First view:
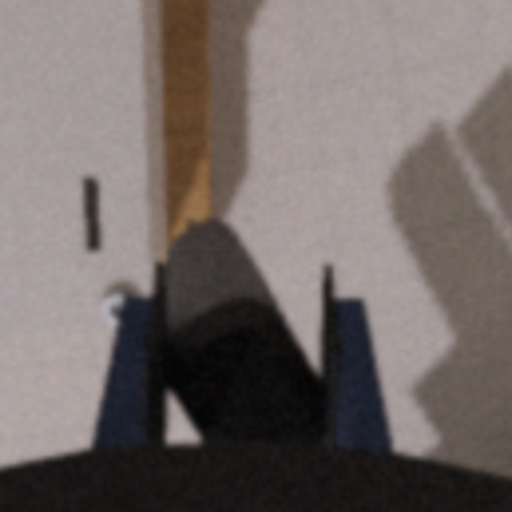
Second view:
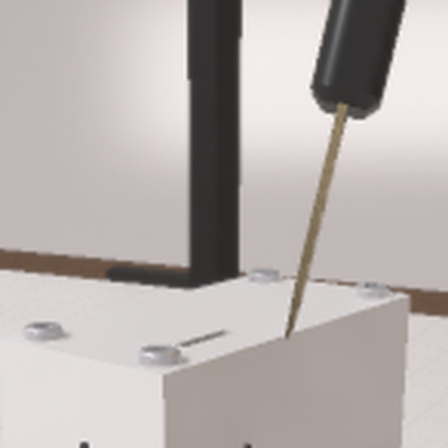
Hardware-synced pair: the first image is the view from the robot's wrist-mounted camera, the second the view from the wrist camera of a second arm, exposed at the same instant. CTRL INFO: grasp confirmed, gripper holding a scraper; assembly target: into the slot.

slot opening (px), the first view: [91, 215]
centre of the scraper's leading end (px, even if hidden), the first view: [208, 246]
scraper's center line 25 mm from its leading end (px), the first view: [212, 261]
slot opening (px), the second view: [205, 338]
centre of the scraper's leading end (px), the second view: [287, 338]
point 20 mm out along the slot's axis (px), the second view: [205, 220]
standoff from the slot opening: 4 mm
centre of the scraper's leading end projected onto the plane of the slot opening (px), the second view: [287, 361]
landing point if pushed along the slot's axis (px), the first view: [209, 238]

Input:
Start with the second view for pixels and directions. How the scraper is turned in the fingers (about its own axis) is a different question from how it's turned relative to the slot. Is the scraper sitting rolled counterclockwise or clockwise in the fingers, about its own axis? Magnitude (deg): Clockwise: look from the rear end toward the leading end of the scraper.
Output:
32° counterclockwise

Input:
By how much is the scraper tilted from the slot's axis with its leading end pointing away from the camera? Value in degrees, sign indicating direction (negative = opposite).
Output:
-11

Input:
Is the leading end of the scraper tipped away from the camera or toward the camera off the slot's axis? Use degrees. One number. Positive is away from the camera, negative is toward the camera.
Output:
-11

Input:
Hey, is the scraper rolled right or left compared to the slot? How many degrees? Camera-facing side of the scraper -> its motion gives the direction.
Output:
31° right

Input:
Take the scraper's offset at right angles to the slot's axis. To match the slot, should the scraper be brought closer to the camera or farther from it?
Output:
Farther

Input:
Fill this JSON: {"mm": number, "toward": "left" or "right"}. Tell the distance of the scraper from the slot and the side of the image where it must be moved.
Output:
{"mm": 13, "toward": "left"}

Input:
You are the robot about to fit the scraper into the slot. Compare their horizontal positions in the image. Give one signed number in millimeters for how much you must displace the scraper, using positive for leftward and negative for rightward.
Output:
+13 mm
